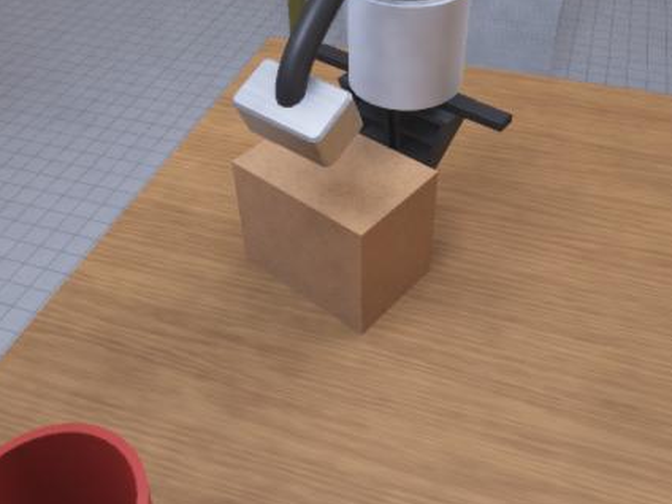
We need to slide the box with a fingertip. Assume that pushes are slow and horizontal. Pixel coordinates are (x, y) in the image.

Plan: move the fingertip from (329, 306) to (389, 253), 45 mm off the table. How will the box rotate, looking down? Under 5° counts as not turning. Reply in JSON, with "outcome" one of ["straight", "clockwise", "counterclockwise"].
{"outcome": "counterclockwise"}
